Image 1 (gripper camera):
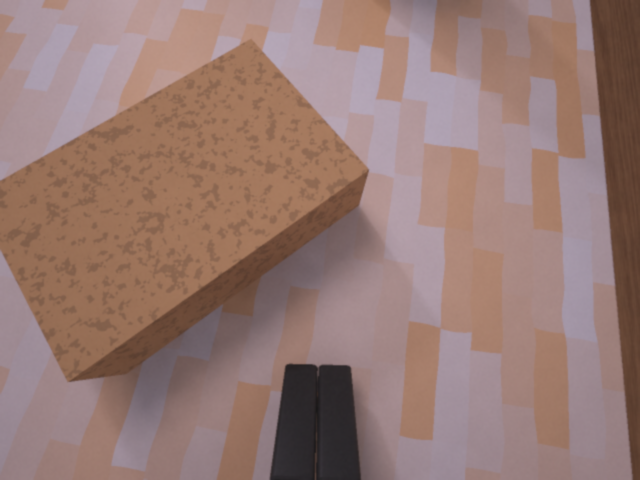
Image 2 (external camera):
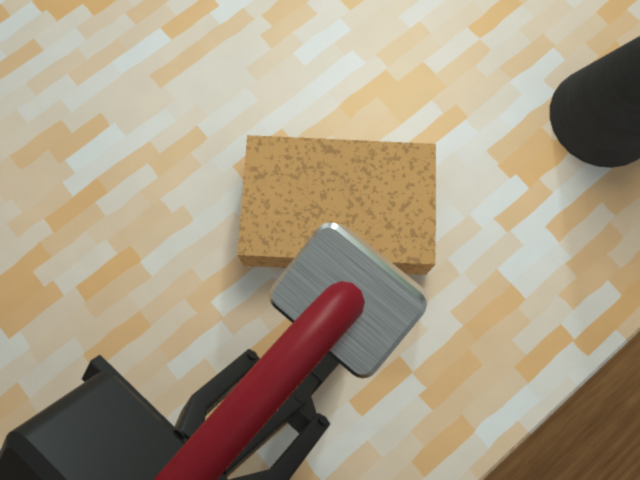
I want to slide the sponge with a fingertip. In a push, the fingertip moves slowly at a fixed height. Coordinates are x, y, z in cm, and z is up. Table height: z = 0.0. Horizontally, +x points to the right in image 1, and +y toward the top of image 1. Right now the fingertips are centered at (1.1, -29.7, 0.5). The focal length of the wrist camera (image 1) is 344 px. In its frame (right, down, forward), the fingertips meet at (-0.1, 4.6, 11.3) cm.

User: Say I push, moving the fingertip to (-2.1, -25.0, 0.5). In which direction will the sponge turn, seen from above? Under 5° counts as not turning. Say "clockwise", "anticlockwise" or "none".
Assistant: none

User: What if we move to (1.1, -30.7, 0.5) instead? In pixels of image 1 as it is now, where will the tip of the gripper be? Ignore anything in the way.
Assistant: (317, 412)
